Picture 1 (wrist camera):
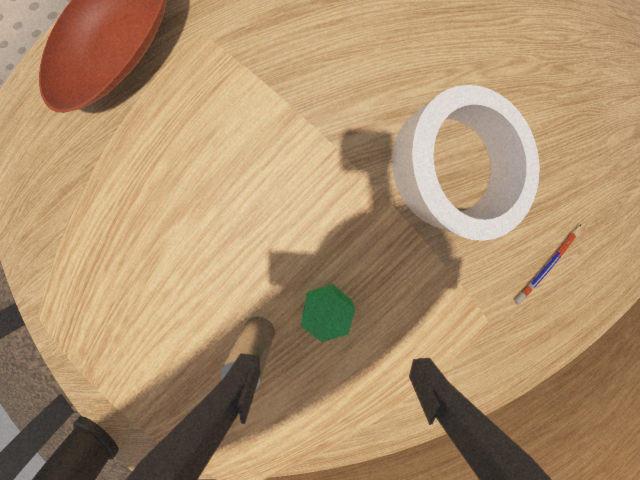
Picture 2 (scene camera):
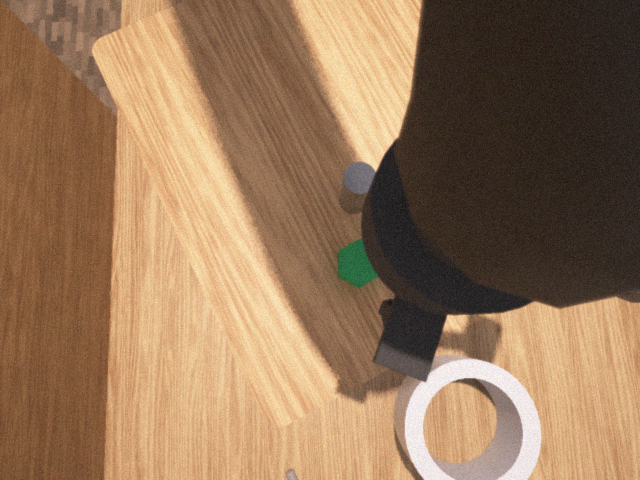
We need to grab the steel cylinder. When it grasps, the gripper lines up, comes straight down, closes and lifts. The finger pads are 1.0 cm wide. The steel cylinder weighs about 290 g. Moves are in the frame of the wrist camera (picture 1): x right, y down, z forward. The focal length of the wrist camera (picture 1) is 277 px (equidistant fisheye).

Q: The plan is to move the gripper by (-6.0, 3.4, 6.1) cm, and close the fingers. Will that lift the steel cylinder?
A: Yes.

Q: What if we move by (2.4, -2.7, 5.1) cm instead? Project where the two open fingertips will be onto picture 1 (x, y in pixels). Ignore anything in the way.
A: (317, 285) and (424, 288)

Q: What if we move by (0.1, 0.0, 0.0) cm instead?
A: (262, 364) and (412, 367)

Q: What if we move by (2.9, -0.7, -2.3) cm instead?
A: (330, 377) and (496, 365)

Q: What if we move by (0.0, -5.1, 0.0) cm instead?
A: (255, 243) and (417, 250)

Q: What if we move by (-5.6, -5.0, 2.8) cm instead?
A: (169, 245) and (286, 251)

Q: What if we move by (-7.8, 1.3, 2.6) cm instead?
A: (146, 350) and (247, 368)

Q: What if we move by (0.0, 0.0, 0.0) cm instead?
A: (260, 364) and (410, 368)

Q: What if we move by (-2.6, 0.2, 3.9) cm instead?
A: (230, 335) and (344, 343)
